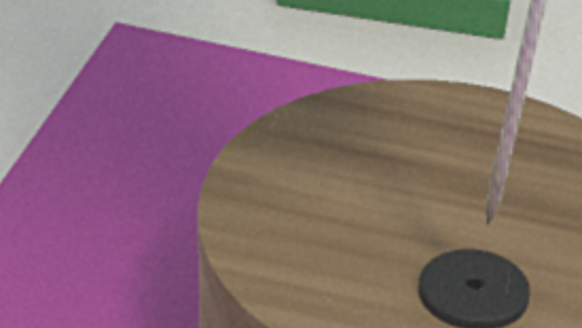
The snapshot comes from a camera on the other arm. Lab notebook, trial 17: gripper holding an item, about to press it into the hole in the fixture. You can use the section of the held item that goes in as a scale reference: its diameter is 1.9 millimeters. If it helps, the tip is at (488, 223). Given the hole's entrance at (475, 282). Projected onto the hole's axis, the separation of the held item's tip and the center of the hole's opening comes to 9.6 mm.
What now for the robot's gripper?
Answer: Swing the item's upper end 3° left and 3° farther from the camera, pivoting on its tip. Shift the item 0.5 mm closer to the camera. Then slide it straight in.
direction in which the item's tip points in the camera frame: [-0.11, 0.61, 0.79]
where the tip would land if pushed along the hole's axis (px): (478, 280)
